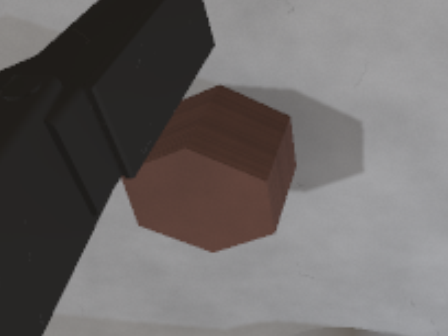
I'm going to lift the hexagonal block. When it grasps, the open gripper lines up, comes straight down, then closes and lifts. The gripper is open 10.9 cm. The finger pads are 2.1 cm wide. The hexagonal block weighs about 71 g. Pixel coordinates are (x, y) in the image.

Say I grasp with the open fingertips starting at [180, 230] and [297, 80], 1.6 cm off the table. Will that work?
Yes.
